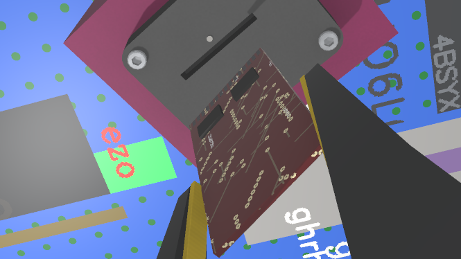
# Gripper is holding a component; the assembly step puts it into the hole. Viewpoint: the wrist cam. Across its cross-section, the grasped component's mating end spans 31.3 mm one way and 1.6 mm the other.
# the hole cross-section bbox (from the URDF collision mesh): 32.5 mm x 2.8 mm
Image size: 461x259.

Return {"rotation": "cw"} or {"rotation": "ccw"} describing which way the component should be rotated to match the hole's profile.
{"rotation": "cw"}

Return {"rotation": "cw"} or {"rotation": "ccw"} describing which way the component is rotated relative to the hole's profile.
{"rotation": "ccw"}

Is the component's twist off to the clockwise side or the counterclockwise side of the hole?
counterclockwise

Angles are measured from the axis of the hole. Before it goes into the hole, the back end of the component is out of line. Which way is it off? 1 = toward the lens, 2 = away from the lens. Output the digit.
1

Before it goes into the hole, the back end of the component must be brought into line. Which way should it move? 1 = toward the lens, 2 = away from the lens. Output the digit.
2

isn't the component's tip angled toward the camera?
no

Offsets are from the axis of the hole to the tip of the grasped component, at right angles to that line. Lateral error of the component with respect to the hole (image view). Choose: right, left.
Right

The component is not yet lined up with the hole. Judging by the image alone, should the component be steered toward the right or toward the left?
Toward the left

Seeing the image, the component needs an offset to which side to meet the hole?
The left

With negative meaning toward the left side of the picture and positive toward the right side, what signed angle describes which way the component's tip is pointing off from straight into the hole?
-6°

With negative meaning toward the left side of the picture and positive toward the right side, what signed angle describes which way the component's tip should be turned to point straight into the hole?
+6°

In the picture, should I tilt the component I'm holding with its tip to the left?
No

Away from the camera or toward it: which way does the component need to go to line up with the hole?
toward
